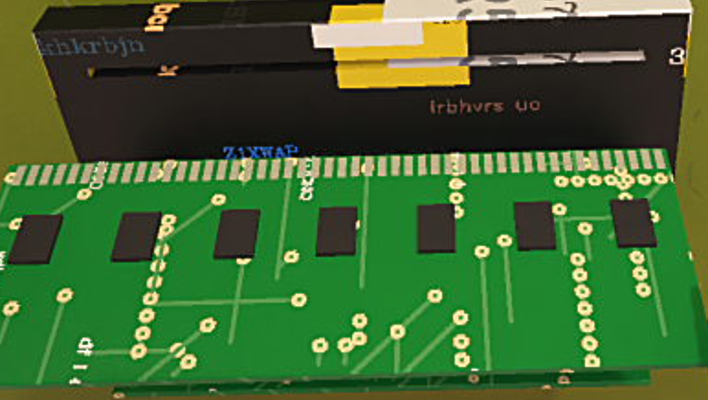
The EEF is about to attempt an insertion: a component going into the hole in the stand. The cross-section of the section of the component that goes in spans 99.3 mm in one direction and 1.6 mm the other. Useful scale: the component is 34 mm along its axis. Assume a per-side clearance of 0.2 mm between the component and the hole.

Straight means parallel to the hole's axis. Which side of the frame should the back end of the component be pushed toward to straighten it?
Left
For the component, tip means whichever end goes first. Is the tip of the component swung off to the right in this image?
No.
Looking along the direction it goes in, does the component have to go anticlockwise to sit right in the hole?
Yes
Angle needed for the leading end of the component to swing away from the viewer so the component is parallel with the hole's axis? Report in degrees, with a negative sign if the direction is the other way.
9
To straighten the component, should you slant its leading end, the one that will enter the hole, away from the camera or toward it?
away
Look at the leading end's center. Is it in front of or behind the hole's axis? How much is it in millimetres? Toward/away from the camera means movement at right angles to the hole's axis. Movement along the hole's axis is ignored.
2 mm in front
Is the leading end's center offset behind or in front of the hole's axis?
in front
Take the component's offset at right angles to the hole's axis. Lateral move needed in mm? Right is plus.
1 mm
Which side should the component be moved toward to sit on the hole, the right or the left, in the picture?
right
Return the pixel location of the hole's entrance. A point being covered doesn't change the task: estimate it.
(364, 64)
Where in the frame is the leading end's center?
(341, 158)
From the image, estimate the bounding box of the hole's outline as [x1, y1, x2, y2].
[99, 51, 633, 77]
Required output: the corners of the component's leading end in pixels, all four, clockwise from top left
(27, 163), (648, 147), (647, 154), (31, 170)
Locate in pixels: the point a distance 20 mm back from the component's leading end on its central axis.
(332, 275)
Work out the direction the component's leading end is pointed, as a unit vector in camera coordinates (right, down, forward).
[-0.03, -0.68, 0.73]
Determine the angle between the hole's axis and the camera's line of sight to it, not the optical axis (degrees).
37
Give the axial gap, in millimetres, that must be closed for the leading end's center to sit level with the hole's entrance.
27 mm
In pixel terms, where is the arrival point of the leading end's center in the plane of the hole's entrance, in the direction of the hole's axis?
(358, 52)
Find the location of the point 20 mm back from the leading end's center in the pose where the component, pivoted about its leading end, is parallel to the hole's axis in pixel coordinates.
(324, 260)
